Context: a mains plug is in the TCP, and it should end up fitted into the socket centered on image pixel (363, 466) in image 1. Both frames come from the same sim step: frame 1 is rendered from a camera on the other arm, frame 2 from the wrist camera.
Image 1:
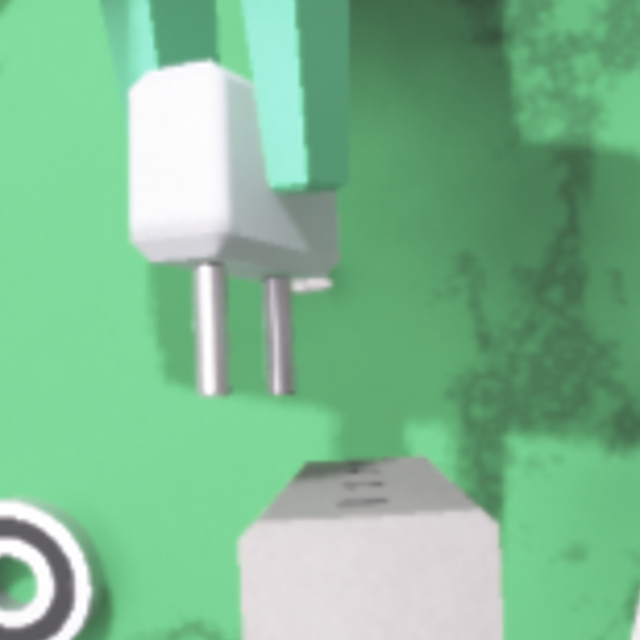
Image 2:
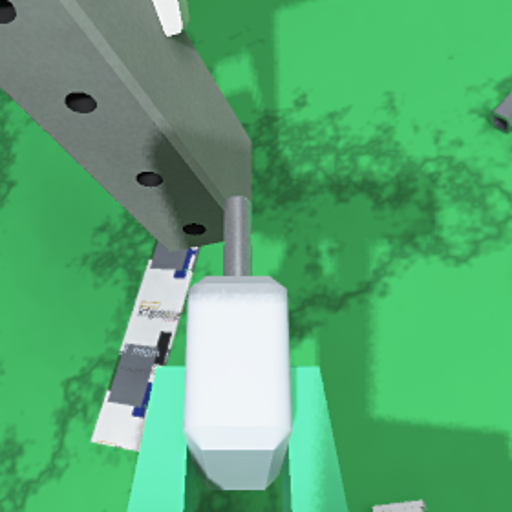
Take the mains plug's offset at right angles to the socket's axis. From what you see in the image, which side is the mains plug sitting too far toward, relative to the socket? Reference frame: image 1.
The left
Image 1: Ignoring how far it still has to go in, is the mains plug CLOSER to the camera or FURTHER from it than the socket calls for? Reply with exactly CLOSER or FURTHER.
CLOSER
